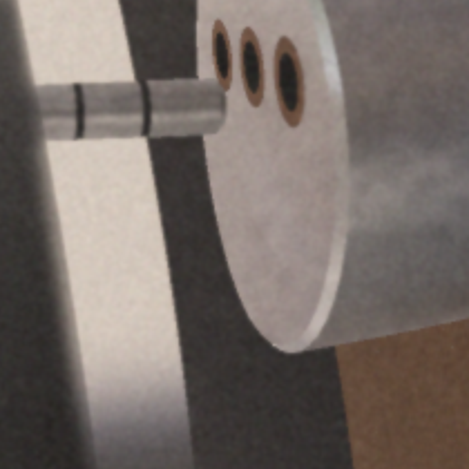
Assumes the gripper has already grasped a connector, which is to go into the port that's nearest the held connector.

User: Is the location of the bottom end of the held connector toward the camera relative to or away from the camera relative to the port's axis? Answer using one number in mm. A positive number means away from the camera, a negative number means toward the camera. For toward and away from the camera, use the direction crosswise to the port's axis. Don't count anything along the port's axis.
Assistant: -2.1
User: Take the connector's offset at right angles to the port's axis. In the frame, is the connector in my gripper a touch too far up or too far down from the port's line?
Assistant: down
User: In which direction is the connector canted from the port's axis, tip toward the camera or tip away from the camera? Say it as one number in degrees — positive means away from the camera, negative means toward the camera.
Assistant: 1
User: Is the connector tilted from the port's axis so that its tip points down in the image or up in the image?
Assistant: Down
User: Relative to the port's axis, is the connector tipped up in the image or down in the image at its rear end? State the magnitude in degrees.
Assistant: Up, 4°
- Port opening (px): x=288, y=81
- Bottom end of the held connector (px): x=221, y=106
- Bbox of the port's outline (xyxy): [279, 52, 299, 111]
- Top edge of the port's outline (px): x=285, y=52
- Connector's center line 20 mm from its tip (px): x=50, y=112
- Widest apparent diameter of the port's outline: 60 px
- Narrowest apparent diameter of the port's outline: 19 px
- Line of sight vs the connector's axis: 74°
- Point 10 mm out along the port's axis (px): x=209, y=91
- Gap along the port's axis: 9.3 mm
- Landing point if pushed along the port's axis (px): x=296, y=96
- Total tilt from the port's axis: 5°
